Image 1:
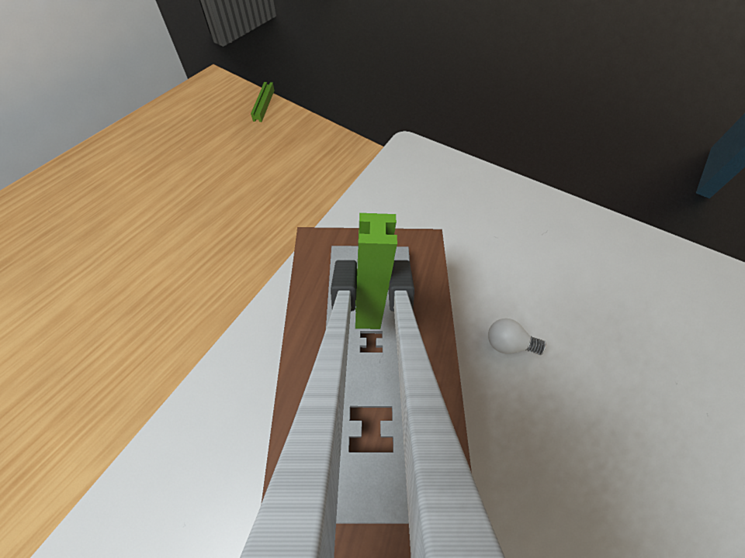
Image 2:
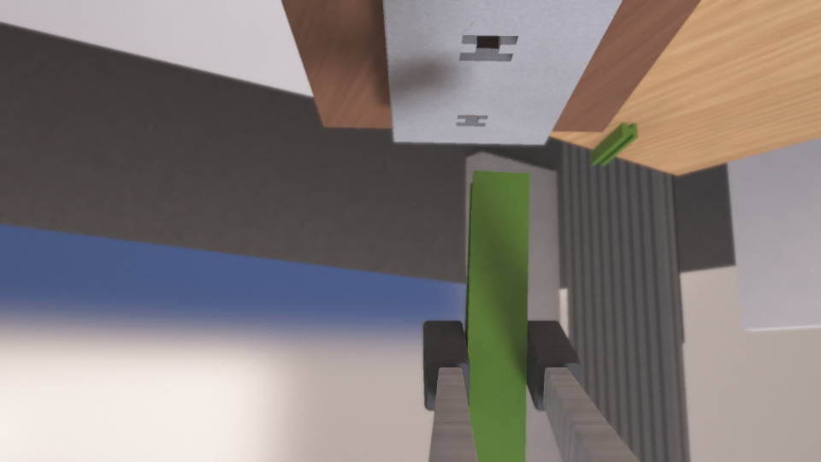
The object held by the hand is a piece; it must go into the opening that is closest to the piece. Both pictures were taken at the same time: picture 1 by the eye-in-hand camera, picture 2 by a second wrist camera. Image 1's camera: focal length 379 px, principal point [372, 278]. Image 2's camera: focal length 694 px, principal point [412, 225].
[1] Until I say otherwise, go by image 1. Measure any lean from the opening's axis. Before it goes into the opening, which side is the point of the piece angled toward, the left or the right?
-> It's angled toward the left.
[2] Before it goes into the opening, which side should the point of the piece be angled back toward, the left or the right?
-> It should be angled back toward the right.
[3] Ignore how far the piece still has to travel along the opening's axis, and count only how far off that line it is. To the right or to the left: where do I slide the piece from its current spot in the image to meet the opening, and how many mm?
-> To the right, 1.9 mm
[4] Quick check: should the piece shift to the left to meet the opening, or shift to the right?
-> It should shift to the right.
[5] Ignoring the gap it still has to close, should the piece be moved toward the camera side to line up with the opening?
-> No
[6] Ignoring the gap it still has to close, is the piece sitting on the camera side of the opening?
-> Yes
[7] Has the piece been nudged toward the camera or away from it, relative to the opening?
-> Toward it
